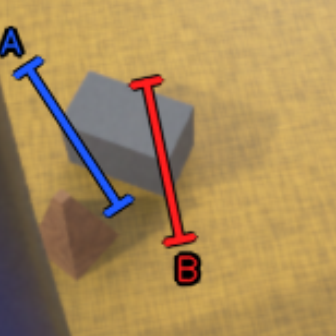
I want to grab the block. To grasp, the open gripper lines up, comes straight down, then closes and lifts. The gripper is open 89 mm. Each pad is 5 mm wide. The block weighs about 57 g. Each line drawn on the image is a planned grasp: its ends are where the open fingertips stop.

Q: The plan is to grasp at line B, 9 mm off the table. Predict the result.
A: It's held firmly, and lifts cleanly.
